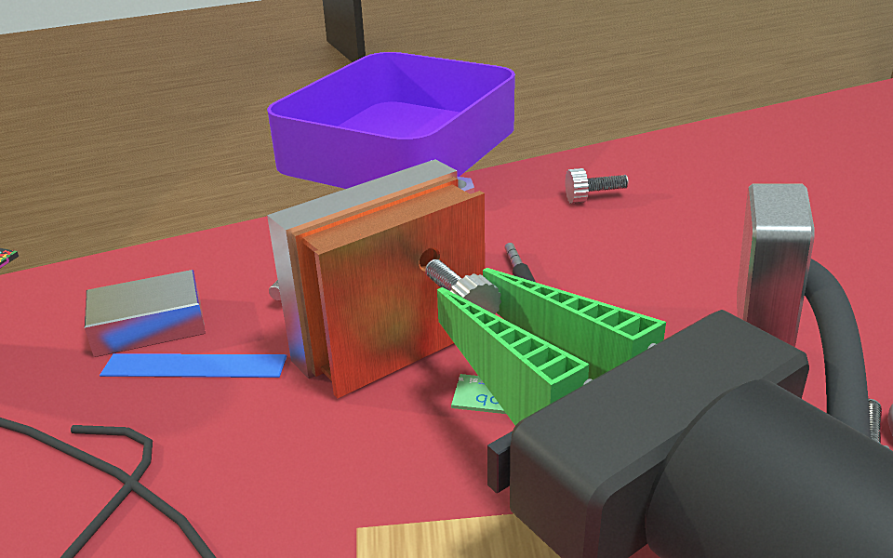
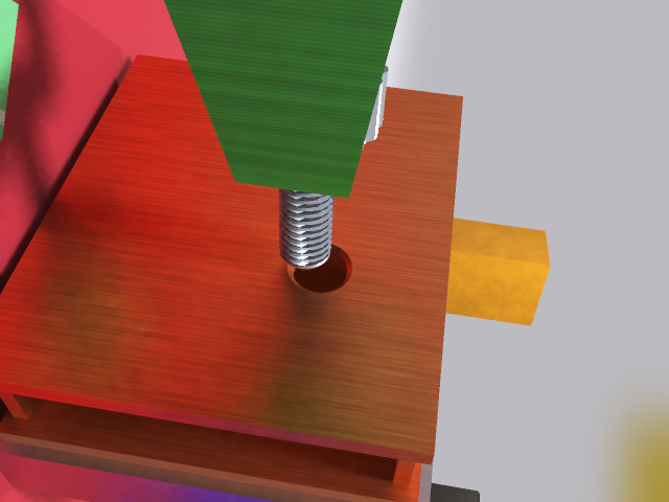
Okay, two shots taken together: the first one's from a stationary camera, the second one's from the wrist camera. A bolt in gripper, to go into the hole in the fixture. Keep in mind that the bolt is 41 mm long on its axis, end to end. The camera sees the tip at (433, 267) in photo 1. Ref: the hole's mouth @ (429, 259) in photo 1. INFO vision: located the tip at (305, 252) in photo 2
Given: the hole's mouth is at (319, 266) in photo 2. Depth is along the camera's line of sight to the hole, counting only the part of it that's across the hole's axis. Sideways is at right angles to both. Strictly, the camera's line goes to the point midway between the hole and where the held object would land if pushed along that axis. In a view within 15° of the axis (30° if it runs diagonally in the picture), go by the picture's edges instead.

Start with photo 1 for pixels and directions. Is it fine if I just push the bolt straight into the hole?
No. Swing the bolt's rear end 4° toward the top of the picture and 4° further from the camera, pivoting on its tip. Shift the bolt 2 mm toward the top of the picture and 2 mm nearer to the camera. Then guide it straight in.
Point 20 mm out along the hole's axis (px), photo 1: (454, 276)
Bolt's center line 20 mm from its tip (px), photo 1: (455, 286)
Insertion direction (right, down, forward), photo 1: [-0.60, -0.41, 0.69]
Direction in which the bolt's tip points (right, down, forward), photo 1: [-0.52, -0.44, 0.73]
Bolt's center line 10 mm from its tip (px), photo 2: (305, 213)
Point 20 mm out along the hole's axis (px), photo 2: (322, 194)
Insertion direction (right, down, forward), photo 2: [-0.03, 0.64, 0.77]
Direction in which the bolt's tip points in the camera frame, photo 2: [-0.04, 0.71, 0.71]
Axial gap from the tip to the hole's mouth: 3 mm
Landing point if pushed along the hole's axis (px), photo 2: (305, 263)
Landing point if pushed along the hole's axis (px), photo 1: (429, 265)
